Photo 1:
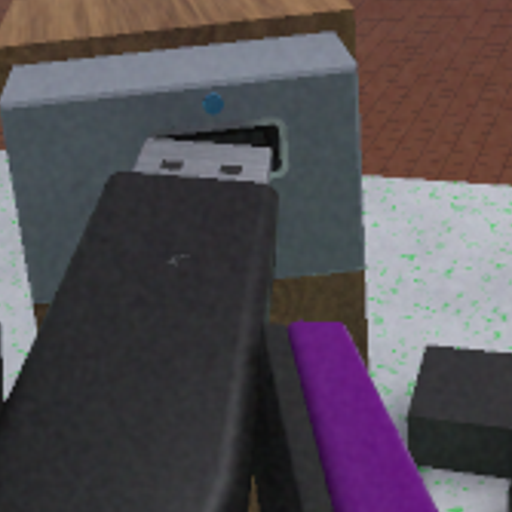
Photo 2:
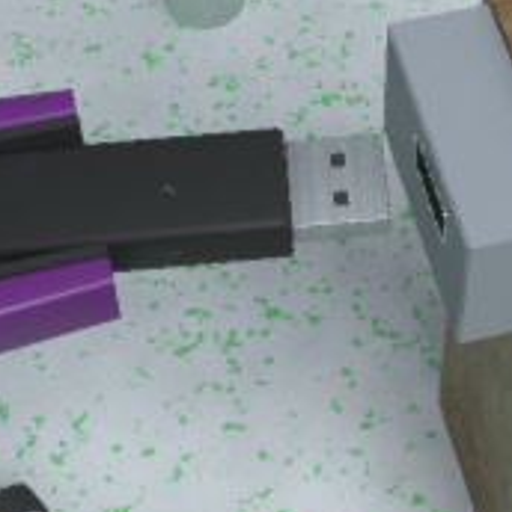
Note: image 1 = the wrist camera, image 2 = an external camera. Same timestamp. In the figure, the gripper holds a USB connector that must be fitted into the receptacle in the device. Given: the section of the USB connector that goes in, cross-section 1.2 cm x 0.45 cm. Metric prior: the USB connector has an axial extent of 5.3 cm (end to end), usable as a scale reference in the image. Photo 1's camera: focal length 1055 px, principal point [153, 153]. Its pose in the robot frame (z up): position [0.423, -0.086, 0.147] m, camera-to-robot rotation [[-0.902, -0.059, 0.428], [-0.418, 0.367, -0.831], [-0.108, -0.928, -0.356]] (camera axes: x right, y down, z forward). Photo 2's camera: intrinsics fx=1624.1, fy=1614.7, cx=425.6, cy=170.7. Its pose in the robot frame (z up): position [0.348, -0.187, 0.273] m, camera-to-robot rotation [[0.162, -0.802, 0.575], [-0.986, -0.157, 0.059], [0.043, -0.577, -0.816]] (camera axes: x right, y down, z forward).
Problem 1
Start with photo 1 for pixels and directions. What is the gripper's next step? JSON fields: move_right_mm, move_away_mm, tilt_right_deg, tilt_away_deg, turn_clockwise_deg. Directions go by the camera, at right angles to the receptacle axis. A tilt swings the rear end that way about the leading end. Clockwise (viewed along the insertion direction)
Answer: {"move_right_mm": 1.2, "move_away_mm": 1.3, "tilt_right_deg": 10, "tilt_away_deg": -2, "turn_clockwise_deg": -7}
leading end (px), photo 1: [207, 163]
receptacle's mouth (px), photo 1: [217, 154]
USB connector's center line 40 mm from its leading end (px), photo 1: [132, 440]
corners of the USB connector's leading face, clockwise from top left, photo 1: [145, 137], [272, 146], [269, 190], [144, 179]
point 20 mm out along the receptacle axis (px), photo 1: [234, 241]
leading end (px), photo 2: [386, 183]
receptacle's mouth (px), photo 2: [429, 188]
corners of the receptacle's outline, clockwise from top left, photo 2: [416, 136], [445, 217], [443, 240], [415, 160]
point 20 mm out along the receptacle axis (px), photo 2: [271, 222]
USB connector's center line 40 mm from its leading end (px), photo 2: [57, 212]
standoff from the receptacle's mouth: 5.2 mm
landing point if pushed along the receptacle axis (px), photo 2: [427, 174]
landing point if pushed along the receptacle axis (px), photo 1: [204, 144]
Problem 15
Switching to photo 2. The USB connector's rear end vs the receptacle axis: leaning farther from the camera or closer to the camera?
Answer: farther
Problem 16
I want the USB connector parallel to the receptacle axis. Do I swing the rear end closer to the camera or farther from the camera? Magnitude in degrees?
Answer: closer, 8°
